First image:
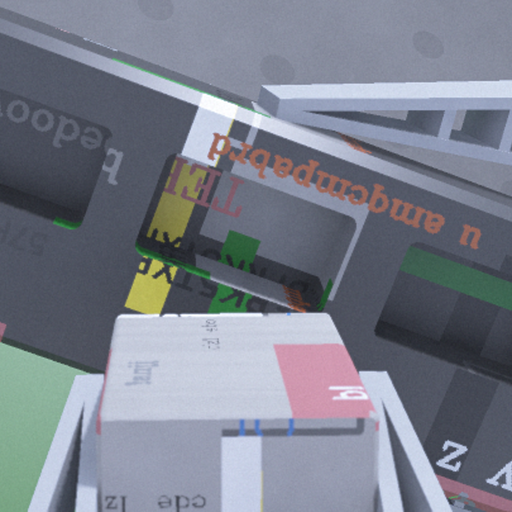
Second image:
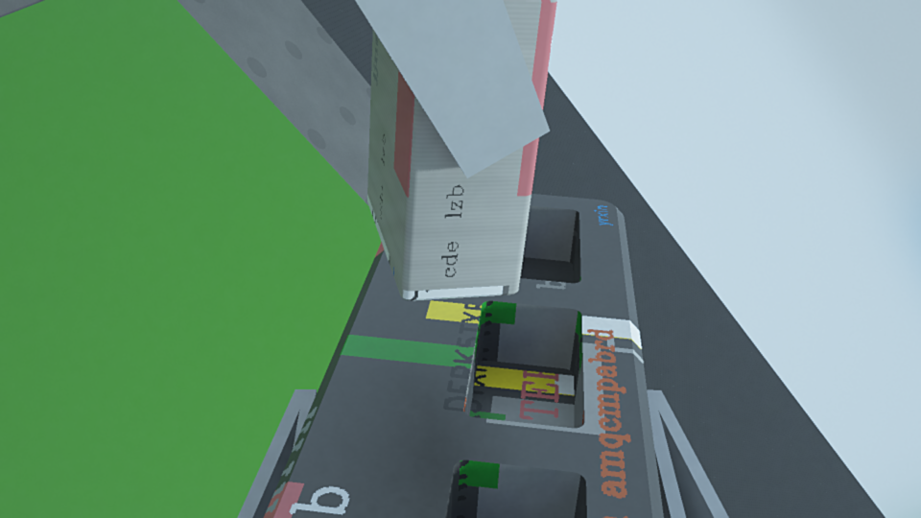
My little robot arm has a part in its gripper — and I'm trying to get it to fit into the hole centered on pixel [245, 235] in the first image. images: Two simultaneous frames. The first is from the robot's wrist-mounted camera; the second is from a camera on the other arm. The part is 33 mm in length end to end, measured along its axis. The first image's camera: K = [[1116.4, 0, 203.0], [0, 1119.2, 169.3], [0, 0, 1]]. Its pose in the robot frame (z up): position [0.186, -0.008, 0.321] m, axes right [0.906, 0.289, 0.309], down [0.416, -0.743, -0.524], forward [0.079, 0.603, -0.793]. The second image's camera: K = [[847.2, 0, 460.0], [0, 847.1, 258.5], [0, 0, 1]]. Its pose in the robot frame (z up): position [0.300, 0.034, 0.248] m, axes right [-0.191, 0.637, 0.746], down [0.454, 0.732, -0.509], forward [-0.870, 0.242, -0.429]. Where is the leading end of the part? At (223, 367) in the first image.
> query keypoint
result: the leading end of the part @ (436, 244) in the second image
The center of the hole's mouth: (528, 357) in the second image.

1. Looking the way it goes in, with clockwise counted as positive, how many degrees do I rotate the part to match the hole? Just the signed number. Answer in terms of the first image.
+21
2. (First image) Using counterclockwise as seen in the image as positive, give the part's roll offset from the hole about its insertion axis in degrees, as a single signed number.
21
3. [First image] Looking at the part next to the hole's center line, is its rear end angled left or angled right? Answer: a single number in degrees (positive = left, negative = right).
-1
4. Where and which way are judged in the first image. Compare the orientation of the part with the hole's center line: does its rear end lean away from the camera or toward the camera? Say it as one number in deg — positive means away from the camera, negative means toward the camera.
-2
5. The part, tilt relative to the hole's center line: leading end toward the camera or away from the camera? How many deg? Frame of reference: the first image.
away, 2°
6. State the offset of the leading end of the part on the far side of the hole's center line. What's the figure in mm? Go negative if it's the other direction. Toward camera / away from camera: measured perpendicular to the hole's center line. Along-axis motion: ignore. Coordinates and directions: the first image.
12
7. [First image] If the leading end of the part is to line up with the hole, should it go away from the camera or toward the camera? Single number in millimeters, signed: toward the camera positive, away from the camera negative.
12
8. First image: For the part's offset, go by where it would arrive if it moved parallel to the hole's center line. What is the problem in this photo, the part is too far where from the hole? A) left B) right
A
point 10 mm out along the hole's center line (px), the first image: (249, 255)
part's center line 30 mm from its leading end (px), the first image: (236, 471)
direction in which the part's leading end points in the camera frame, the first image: [-0.02, -0.15, 0.99]
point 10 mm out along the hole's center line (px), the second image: (534, 292)
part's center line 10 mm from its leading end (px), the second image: (442, 169)
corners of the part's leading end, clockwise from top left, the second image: (370, 202), (460, 199), (514, 294), (405, 301)
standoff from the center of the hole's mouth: 16 mm
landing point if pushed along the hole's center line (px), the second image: (432, 352)
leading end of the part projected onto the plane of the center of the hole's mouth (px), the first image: (219, 324)
